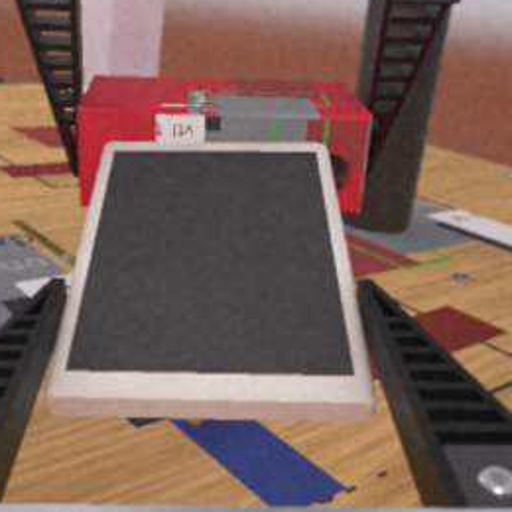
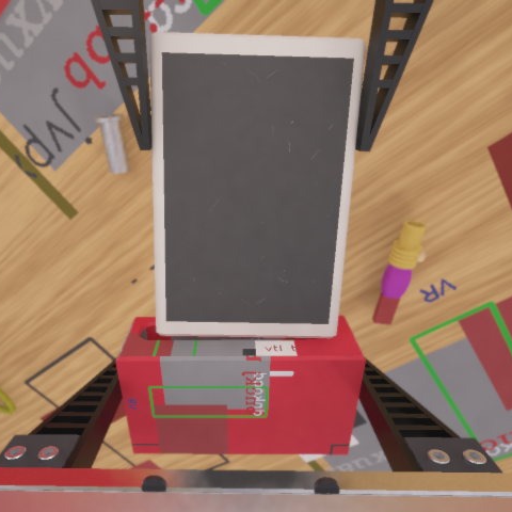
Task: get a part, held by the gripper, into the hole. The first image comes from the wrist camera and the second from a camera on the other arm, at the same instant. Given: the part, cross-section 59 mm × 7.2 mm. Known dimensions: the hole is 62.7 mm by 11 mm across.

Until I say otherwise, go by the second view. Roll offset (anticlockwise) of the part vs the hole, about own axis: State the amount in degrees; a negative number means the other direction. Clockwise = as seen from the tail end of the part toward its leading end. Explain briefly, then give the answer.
Across its leading end, its midline runs from (160, 333) to (331, 336)
Matched to the hole, that would run from (160, 332) to (332, 337)
So it's rolled about 2° anticlockwise
=> 2

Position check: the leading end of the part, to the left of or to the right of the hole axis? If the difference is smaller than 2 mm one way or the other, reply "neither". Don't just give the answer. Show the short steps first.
Leading end at (246, 334), hole at (231, 330)
Gap along the axis ≈ 2.1 mm
Pushed straight in, it lands at (246, 340)
Its miss has a component of 15.1 px to the right
Scale that way ≈ 2.95 px/mm
Offset = 15.1 / 2.95 = 5.1 mm
=> right

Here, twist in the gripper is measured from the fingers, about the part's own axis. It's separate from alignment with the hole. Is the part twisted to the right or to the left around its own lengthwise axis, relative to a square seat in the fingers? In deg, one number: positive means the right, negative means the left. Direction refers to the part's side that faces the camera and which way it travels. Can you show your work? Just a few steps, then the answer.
Across its leading end, its midline runs from (160, 333) to (331, 336)
Square in the fingers, that would run from (160, 333) to (331, 336)
So it's rolled about 0°
=> 0

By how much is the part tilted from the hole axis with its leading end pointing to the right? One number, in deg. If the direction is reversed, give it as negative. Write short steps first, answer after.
Leading end at (246, 334)
50 mm back along its center line: (252, 173)
If it were straight, that would be at (247, 174)
The difference has a component of 6.5 px to the right
At about 3.56 px/mm, that's 6.5 / 3.56 = 1.8 mm
Its tail end leans asin(1.8 / 50) = 2° that way, so its leading end points to the left
=> -2

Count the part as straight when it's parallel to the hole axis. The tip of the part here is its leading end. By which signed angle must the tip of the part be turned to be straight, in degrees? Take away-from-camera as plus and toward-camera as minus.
+15°

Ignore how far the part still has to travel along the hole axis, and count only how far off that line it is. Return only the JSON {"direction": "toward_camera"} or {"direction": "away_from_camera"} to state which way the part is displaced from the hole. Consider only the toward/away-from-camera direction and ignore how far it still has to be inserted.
{"direction": "toward_camera"}

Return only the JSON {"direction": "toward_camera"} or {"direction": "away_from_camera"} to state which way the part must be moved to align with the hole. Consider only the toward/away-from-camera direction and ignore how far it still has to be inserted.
{"direction": "away_from_camera"}
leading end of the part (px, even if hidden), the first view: (215, 152)
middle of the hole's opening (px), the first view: (232, 173)
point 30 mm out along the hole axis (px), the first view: (239, 215)
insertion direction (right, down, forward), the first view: [-0.01, -0.40, 0.92]
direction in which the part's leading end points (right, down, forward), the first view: [0.04, -0.62, 0.78]
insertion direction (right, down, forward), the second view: [0.02, 0.86, 0.51]
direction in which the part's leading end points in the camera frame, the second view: [-0.02, 0.96, 0.27]
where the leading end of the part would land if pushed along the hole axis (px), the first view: (214, 150)
